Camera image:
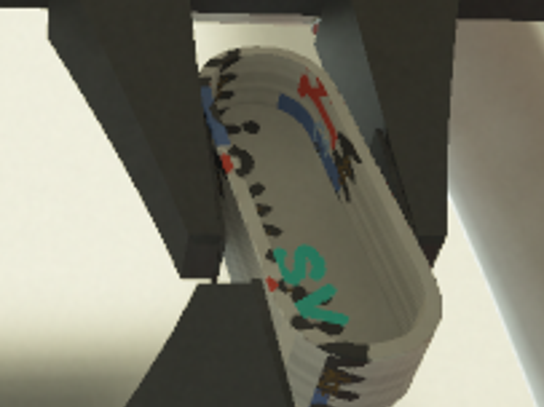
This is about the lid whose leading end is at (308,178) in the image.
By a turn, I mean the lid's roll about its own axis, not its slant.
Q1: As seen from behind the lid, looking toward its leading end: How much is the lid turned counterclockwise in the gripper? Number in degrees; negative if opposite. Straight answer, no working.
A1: -9
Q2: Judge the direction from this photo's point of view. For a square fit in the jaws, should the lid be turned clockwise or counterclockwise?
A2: Clockwise
